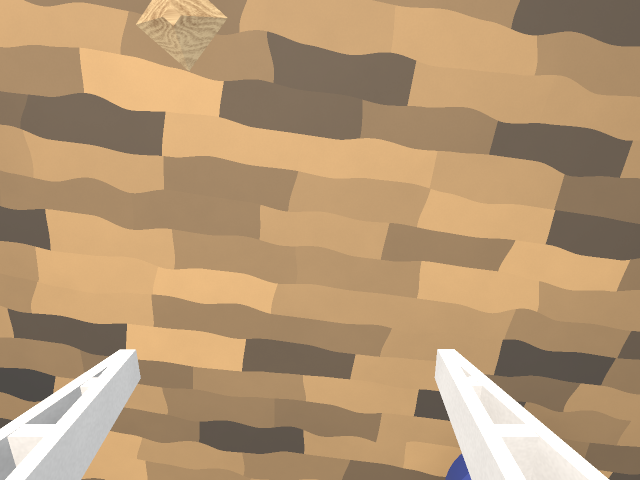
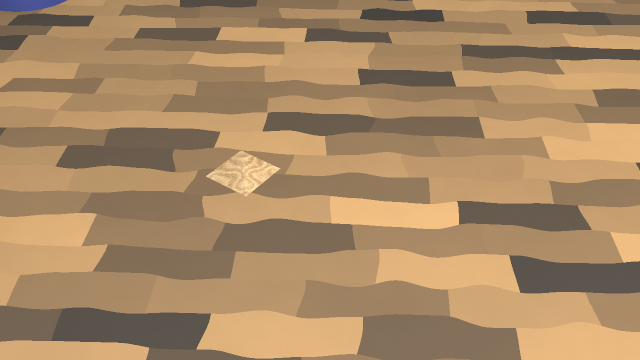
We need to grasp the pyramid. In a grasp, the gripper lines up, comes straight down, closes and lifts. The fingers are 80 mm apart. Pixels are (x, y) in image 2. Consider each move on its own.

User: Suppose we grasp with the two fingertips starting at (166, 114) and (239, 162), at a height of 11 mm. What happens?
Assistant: A finger hits the pyramid on the way in.

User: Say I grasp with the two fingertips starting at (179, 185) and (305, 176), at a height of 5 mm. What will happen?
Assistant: It slips out of the fingers as they lift.
